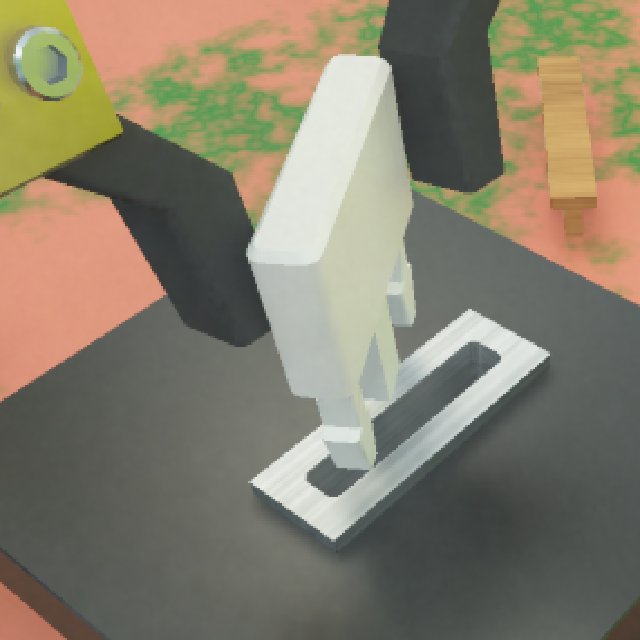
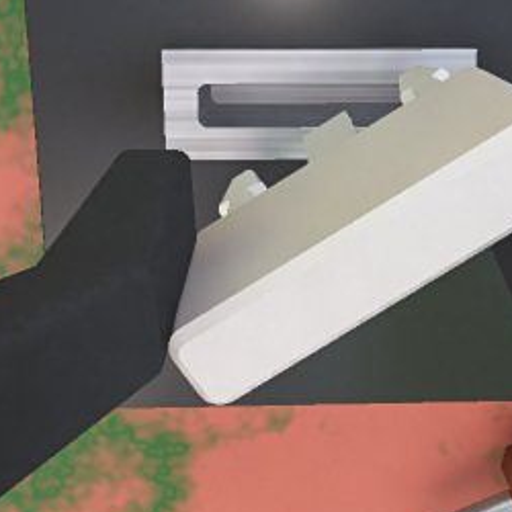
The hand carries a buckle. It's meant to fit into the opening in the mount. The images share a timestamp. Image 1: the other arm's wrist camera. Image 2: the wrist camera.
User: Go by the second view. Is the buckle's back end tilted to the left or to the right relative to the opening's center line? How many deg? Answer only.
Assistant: Right, 2 degrees
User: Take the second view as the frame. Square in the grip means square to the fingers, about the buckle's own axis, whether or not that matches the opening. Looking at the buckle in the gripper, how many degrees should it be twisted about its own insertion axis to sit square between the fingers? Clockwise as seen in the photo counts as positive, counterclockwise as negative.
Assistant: 32°
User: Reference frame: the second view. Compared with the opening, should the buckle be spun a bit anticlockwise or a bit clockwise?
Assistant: clockwise
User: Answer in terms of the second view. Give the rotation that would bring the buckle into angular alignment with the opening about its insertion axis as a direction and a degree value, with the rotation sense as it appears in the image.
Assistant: clockwise 32 deg
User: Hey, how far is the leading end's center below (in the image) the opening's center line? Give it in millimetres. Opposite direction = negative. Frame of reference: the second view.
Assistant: 4
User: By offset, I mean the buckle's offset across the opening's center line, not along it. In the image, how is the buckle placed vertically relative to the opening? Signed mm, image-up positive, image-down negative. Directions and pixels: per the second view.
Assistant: -4 mm
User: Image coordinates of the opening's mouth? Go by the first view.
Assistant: [407, 414]
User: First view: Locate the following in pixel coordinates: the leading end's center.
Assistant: [377, 384]
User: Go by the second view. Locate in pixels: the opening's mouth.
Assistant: [320, 105]
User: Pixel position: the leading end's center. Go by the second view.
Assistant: [333, 137]
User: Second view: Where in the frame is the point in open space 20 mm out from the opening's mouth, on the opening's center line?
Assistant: [328, 142]
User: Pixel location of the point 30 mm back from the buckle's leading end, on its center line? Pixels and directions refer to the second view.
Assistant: [365, 219]
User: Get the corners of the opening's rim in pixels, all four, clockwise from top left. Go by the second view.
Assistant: [196, 83], [442, 82], [440, 126], [198, 128]
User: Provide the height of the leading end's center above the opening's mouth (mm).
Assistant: 5 mm
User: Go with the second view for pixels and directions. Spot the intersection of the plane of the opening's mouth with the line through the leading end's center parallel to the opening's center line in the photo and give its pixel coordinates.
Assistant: [330, 128]
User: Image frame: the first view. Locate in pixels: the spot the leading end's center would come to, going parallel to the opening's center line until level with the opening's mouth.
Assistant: [382, 409]
